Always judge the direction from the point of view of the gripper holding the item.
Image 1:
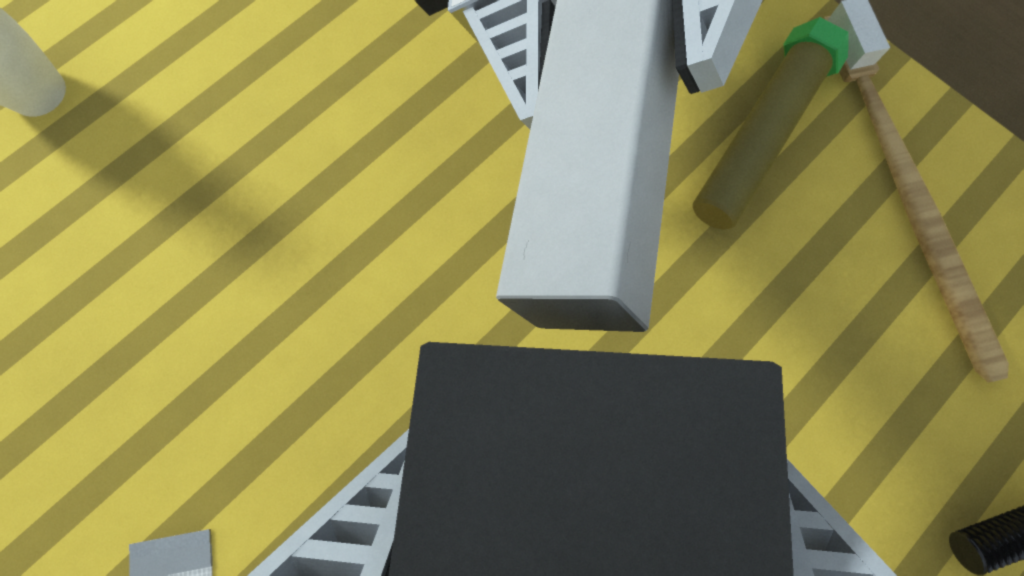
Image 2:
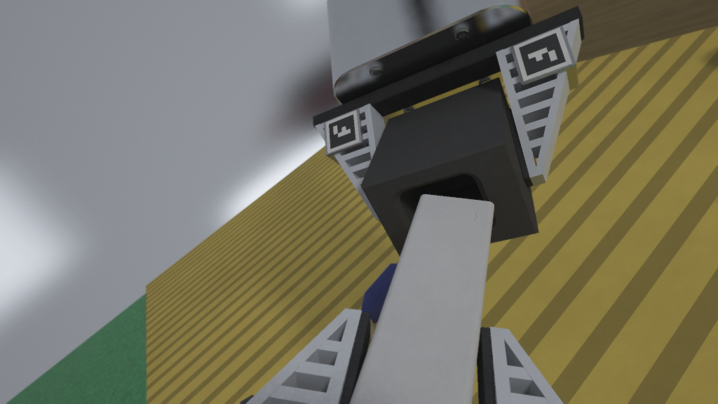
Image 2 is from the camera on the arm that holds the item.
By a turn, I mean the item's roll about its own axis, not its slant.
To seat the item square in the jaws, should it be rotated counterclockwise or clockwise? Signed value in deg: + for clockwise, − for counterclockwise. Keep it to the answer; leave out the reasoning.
3
